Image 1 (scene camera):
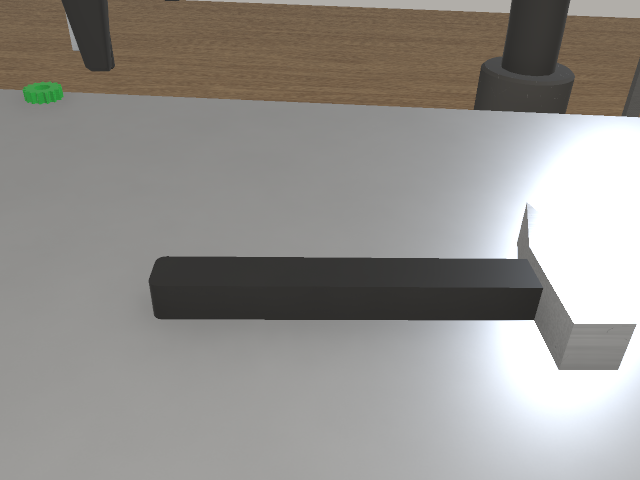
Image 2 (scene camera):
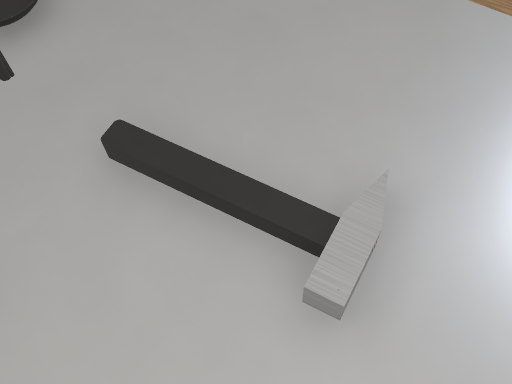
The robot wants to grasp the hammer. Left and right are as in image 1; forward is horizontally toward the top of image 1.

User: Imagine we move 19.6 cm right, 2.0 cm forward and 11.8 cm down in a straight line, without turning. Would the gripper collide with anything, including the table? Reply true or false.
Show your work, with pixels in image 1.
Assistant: Path of the gripper's tip: (144, 28) to (560, 261)
Height above the table: 13.5 cm to 1.7 cm
After 21.0 cm, a finger hits the hammer at (565, 309).
Answer: true
